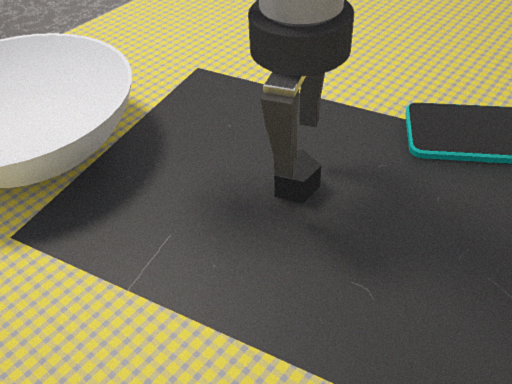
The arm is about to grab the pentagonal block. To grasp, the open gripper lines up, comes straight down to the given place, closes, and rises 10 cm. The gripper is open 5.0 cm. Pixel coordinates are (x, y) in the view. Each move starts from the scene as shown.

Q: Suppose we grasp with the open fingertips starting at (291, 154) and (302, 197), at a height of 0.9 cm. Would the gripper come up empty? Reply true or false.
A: false

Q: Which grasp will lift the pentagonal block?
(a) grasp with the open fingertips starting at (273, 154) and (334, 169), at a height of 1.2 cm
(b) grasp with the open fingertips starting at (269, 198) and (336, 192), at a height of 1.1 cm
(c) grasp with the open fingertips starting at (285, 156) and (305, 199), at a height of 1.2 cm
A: (c)

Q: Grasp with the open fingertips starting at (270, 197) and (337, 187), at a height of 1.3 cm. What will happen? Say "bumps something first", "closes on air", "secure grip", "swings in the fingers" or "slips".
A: slips

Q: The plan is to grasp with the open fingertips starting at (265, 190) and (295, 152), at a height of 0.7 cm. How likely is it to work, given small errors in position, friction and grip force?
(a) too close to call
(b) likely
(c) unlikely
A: a

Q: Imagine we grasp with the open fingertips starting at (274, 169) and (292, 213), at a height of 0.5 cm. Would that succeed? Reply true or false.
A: true

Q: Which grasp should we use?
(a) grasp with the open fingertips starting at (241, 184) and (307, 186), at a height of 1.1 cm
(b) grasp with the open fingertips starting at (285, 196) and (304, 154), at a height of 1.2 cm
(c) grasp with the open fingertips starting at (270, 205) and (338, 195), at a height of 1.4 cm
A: (b)
